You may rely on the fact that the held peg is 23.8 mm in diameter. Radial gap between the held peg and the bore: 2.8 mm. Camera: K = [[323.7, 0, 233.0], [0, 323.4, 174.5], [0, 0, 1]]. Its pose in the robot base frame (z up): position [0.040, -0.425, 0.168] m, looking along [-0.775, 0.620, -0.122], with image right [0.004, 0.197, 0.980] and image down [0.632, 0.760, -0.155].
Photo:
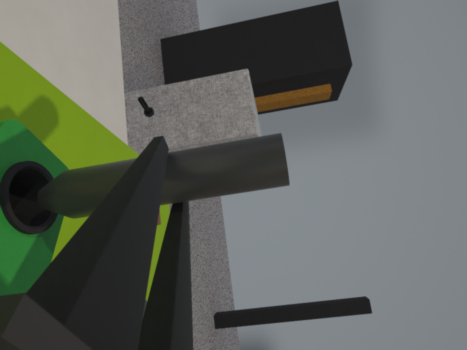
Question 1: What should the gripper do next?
It's lined up and straight, so push it straight in.
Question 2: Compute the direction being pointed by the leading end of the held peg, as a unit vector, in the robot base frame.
[0.00, 0.00, -1.00]
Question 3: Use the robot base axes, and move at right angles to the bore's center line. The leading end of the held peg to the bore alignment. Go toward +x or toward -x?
-x
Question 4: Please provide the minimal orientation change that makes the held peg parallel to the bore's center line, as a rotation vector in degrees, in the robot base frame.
[0, 0, 0]
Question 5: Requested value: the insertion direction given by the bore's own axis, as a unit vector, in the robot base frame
[0.00, 0.00, -1.00]
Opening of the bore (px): [35, 196]
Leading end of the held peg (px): [45, 198]
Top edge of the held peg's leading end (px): [43, 187]
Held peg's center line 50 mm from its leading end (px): [141, 182]
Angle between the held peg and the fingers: 90.0 deg
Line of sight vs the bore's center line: 51.4 deg
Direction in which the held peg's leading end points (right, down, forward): [-0.98, 0.16, 0.12]
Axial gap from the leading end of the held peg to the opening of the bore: 6.6 mm
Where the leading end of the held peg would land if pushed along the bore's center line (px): [33, 200]
